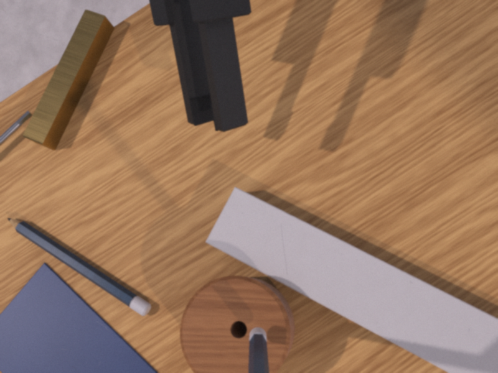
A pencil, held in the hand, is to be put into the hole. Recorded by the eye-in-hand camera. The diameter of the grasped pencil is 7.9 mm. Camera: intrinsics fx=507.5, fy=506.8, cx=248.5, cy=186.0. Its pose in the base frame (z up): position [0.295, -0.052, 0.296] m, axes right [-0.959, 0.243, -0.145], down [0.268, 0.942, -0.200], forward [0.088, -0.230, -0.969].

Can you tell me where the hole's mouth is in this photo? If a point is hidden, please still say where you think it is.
(238,329)
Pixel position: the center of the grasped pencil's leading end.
(257,335)
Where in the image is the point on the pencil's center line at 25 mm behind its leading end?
(258,350)
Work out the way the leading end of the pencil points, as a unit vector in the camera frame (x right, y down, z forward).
[0.01, 0.02, 1.00]
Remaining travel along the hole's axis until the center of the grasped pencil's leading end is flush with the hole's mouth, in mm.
Unclear from nearly end-on: probably 4 to 31 mm. A side view would settle it.
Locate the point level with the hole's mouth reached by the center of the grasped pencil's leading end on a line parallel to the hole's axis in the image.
(259,333)
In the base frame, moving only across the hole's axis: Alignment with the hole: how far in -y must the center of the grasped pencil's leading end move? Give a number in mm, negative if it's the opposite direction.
4.4
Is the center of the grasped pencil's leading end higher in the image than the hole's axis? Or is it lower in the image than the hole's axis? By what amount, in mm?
1.9 mm lower
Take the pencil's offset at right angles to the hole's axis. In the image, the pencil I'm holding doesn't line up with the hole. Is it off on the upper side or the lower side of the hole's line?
lower
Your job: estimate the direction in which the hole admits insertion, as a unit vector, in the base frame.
[0.00, 0.00, -1.00]
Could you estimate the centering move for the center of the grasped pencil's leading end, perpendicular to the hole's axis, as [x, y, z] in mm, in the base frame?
[9.7, -4.4, 0.0]
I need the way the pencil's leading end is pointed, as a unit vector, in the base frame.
[0.08, -0.21, -0.97]
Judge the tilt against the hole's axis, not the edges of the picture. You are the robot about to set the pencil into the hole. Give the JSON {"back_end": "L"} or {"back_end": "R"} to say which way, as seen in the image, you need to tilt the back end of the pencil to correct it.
{"back_end": "L"}
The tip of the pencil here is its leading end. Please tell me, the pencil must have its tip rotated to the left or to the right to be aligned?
To the right.
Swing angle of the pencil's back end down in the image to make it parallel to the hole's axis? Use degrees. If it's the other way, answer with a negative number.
-10.5
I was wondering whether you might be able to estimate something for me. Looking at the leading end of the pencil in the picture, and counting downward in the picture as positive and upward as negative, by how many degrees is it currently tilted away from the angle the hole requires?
-10.5°
